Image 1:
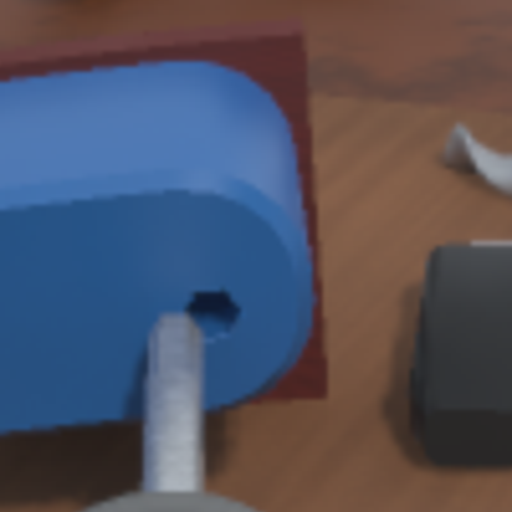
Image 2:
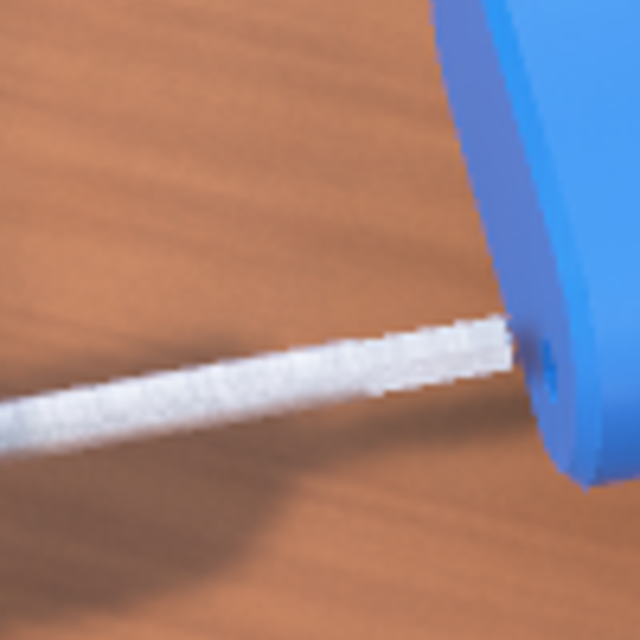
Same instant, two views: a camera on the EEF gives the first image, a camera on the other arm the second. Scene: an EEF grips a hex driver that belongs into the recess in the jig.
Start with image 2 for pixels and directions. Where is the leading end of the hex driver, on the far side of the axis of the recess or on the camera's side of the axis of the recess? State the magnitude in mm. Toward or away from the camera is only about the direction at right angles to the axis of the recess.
Far side, 1.7 mm

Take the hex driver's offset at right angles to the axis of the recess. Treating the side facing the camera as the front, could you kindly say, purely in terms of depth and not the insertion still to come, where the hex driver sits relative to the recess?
Behind it

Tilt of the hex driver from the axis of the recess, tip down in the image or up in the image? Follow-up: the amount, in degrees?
0°

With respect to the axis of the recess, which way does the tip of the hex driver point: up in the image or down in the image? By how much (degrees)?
0°
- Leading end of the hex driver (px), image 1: (175, 333)
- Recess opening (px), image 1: (211, 315)
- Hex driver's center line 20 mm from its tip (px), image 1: (173, 463)
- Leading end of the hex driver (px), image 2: (508, 342)
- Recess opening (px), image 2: (549, 369)
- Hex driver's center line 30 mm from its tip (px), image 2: (64, 421)
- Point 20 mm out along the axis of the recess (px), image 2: (252, 422)
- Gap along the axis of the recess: 2.1 mm
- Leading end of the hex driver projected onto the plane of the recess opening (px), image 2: (539, 337)
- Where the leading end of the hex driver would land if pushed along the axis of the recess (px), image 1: (176, 321)
